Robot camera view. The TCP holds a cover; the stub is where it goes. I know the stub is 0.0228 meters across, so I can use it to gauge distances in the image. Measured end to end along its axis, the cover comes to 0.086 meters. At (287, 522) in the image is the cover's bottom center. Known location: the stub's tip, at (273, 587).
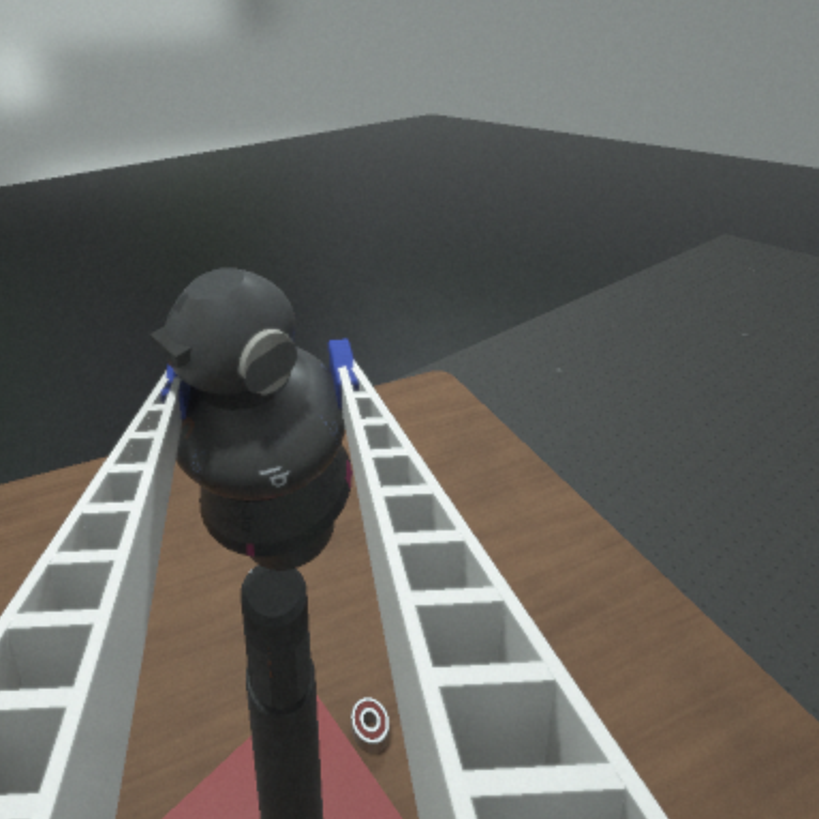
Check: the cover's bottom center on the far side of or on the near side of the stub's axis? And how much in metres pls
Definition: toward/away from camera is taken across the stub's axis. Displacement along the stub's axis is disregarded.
0.0055 m to the near side

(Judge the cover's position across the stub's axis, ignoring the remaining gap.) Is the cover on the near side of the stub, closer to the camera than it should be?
Yes

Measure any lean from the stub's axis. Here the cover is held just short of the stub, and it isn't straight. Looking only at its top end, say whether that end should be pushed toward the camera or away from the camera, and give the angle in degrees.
Away from the camera, 2°

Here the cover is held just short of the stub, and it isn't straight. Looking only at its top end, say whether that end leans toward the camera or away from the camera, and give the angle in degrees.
Toward the camera, 2°

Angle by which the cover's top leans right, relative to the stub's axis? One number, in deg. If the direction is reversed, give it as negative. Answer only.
-10

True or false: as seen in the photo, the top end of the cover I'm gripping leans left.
True

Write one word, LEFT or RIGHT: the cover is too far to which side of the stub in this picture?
RIGHT
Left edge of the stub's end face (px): (245, 590)
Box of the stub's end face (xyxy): [245, 561, 300, 616]
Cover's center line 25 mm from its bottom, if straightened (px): (283, 456)
